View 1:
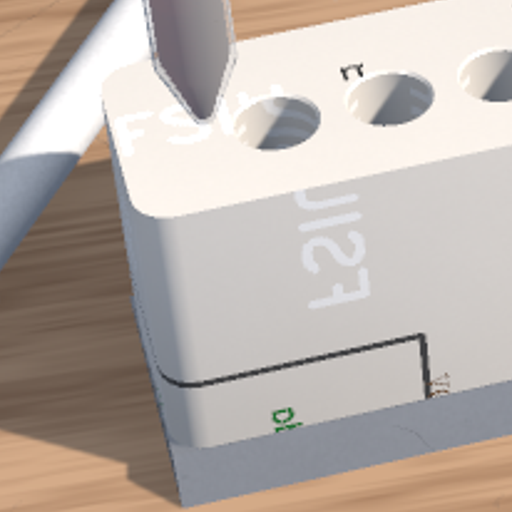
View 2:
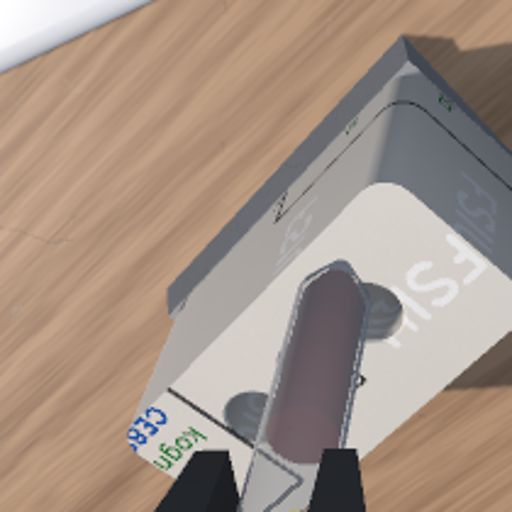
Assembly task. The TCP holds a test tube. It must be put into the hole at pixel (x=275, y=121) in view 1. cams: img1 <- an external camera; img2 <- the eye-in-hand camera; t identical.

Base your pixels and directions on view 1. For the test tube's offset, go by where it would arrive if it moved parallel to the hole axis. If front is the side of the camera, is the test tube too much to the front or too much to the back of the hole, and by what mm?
Too much to the front, 13 mm.
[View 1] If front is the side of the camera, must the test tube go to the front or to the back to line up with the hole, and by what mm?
To the back, 13 mm.
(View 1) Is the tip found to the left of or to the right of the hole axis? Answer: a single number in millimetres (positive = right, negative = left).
-9
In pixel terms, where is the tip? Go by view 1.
[204, 118]
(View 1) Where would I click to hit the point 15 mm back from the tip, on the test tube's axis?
[189, 23]
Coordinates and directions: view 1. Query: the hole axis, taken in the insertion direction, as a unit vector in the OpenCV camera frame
[0.08, 0.79, 0.60]
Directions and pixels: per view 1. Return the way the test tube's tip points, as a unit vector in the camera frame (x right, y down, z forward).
[0.09, 0.80, 0.60]
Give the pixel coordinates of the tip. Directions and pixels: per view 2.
[342, 267]
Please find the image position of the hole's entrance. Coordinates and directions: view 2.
[369, 313]
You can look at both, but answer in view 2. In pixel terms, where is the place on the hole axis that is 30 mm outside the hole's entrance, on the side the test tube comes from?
[345, 426]
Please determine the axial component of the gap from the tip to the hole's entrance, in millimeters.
12 mm
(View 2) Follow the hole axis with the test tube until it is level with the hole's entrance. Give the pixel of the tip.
[352, 225]
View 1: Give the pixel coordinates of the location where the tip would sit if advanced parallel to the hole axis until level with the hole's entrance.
[215, 194]
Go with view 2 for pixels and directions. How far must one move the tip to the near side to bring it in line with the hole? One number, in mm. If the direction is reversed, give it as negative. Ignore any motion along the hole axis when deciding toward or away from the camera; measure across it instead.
-15
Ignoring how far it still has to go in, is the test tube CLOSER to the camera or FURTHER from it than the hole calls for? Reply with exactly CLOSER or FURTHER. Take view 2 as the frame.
CLOSER
